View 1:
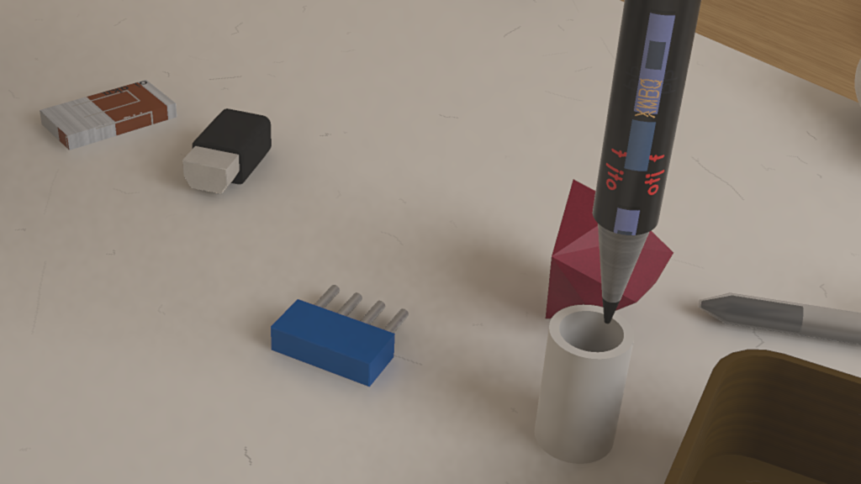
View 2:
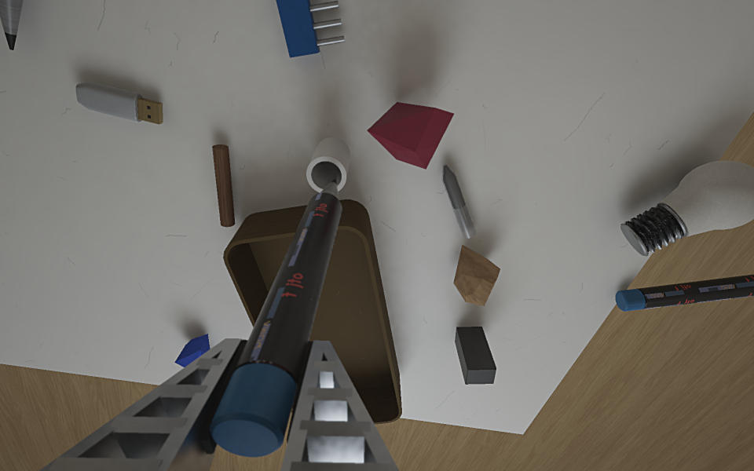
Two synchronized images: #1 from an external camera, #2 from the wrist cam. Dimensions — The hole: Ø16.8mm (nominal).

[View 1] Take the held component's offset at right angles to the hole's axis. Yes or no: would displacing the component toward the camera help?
Yes
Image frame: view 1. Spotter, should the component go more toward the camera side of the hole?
Yes
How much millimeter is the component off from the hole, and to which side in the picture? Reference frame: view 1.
3.6 mm to the right
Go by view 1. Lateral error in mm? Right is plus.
3.6 mm
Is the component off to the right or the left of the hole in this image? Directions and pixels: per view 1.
The right
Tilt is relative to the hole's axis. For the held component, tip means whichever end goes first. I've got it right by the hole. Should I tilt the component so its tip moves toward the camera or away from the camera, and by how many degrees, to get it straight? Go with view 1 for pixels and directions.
Tip toward the camera, 2.3°
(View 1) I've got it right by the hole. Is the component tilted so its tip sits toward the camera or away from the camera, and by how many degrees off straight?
Tip away from the camera, 2.3°
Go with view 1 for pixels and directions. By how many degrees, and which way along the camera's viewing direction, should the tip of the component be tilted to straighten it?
2.3° toward the camera
